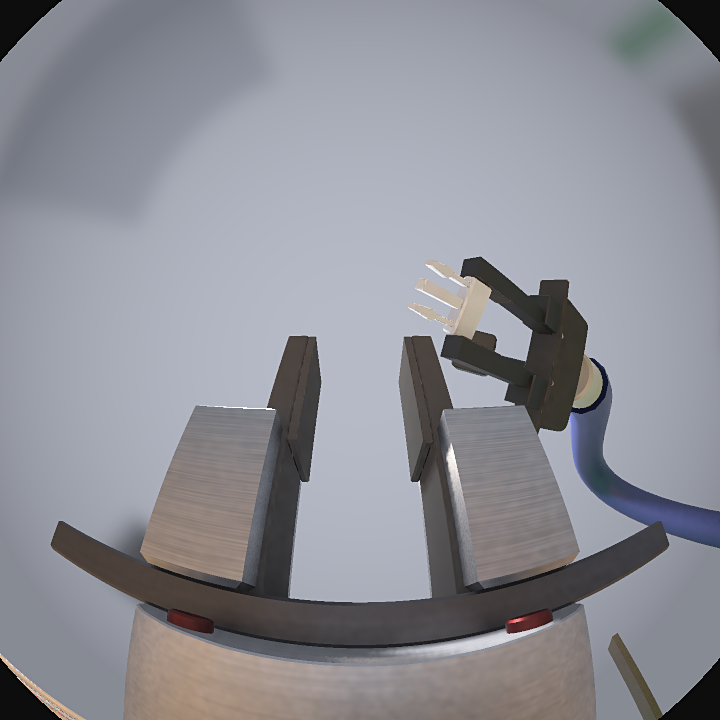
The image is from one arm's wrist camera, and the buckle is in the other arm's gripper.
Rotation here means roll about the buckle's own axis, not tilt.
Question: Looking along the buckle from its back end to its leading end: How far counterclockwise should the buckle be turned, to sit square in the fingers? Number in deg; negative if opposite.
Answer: -13.6
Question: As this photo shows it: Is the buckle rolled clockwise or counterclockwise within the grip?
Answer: clockwise
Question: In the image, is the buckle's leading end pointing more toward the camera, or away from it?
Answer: toward
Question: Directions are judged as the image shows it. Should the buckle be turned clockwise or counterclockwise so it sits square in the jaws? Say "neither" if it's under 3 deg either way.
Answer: counterclockwise
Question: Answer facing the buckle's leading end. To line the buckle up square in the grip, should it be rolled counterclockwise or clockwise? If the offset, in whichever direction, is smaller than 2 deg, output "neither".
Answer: counterclockwise
